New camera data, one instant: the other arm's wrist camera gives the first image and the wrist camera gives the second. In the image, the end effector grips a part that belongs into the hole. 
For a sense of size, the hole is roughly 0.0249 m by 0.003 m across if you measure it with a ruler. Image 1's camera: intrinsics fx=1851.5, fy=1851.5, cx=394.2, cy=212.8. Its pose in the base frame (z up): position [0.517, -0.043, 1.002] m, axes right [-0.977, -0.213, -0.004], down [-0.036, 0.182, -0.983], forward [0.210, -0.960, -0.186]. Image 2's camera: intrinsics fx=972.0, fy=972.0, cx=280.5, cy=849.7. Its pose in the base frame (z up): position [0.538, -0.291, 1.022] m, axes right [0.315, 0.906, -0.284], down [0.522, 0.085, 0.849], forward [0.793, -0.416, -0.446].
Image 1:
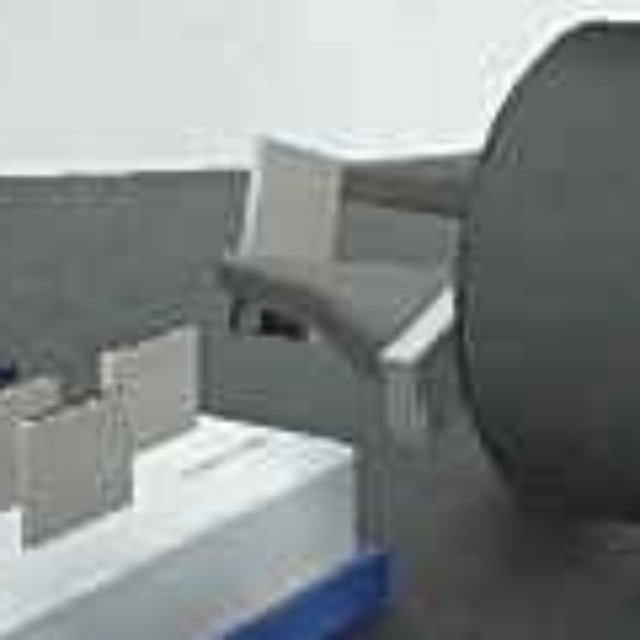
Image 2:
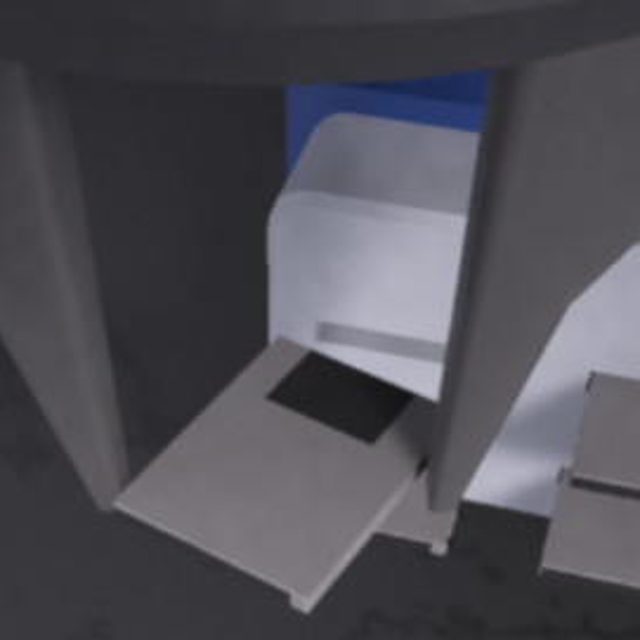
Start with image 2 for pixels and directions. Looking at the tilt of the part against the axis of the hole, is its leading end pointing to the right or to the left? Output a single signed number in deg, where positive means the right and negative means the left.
16
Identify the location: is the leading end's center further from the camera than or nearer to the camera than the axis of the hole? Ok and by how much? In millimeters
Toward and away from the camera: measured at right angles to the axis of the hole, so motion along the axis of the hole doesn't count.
nearer, 11.1 mm
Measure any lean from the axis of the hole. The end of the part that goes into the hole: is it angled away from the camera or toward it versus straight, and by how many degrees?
Toward the camera, 5°
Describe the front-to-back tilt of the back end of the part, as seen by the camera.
Leaning away from the camera
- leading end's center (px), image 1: (275, 336)
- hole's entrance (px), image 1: (222, 458)
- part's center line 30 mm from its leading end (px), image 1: (299, 159)
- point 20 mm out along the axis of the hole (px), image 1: (220, 346)
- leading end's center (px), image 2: (368, 379)
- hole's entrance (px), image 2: (403, 346)
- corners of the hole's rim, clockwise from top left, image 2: (315, 319), (497, 353), (492, 373), (314, 340)
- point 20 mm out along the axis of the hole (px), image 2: (367, 444)
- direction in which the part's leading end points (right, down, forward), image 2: [0.55, -0.75, 0.38]
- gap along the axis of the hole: 23.2 mm
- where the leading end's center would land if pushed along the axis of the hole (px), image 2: (413, 261)
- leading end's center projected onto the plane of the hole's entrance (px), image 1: (277, 469)
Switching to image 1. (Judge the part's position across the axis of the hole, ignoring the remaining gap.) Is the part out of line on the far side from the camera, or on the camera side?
On the camera side, 6.7 mm.
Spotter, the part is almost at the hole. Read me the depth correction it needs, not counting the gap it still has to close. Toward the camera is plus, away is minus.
-6.7 mm
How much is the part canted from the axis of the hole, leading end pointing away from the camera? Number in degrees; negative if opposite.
-14
